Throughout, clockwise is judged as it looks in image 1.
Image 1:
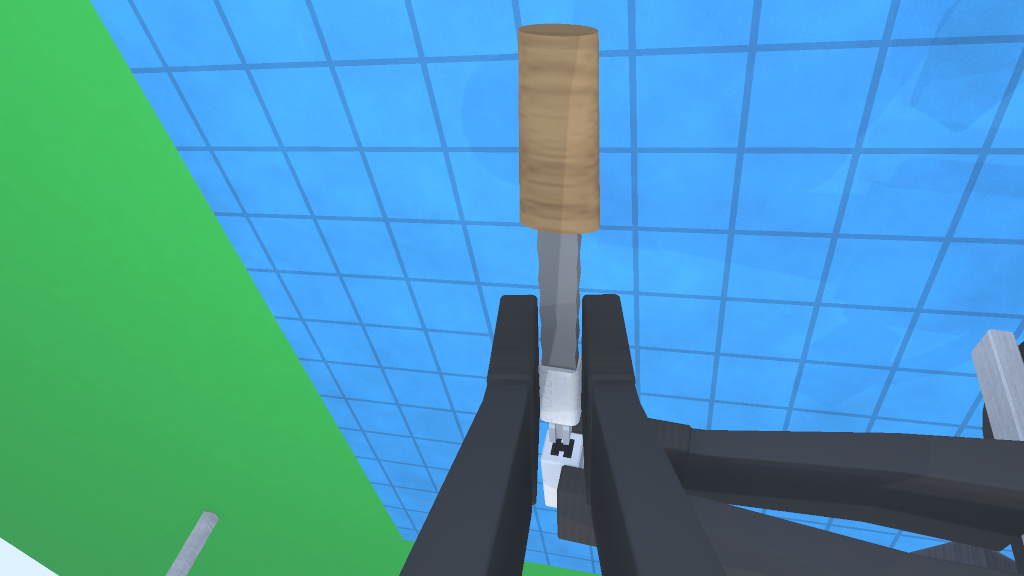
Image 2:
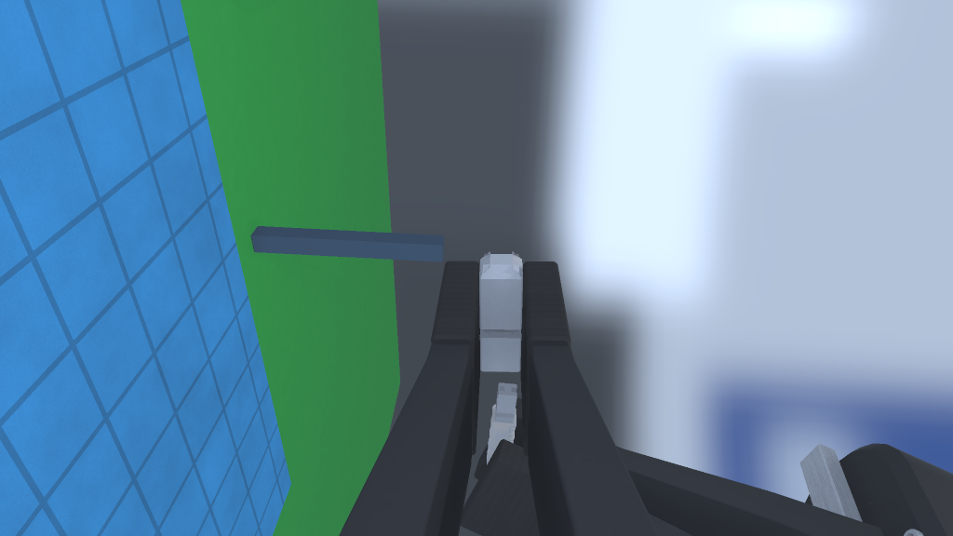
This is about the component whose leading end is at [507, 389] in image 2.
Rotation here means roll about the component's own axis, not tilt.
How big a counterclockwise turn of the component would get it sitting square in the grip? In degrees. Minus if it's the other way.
11
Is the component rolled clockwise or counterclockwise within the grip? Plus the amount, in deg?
clockwise, 11 deg
